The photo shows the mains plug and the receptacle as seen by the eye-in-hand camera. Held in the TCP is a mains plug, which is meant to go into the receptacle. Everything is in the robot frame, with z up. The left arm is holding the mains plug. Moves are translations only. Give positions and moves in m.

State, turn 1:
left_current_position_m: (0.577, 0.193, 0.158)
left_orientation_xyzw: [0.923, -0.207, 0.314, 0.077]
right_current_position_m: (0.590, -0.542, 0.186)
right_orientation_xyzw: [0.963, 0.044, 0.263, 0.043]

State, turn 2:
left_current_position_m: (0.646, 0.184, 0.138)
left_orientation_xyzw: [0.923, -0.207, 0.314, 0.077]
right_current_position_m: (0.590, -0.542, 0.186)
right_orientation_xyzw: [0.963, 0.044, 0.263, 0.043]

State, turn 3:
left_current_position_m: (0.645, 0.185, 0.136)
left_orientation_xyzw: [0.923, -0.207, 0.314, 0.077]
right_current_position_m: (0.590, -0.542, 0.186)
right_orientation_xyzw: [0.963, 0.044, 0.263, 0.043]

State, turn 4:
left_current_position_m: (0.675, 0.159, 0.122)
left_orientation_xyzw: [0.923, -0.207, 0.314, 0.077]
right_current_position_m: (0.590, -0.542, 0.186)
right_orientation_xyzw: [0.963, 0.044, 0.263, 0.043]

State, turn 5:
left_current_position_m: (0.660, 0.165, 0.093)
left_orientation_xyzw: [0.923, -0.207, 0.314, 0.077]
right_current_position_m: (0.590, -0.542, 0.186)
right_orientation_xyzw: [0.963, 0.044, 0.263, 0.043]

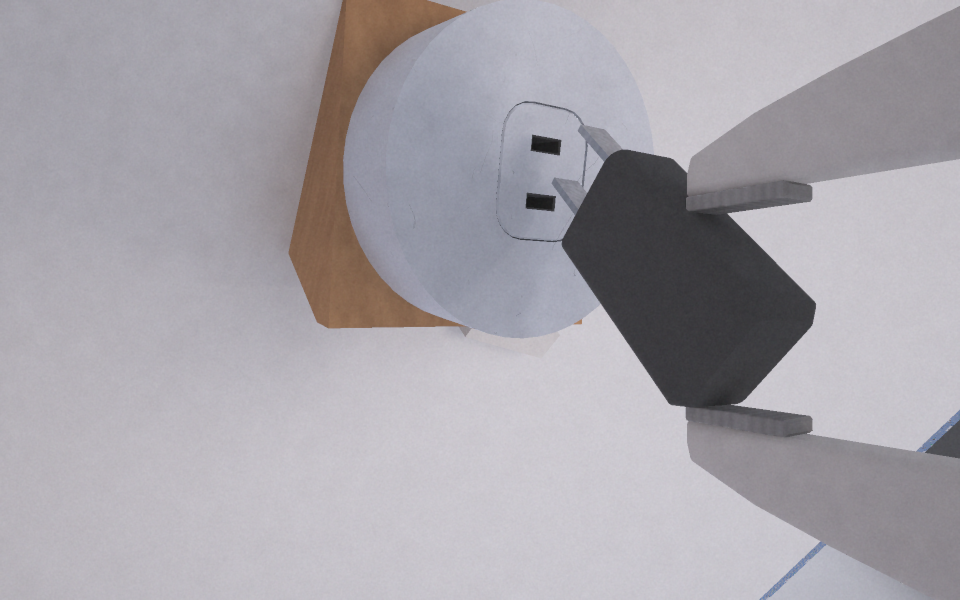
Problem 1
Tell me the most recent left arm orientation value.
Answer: [0.923, -0.207, 0.314, 0.077]
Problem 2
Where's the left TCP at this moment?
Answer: (0.660, 0.165, 0.093)
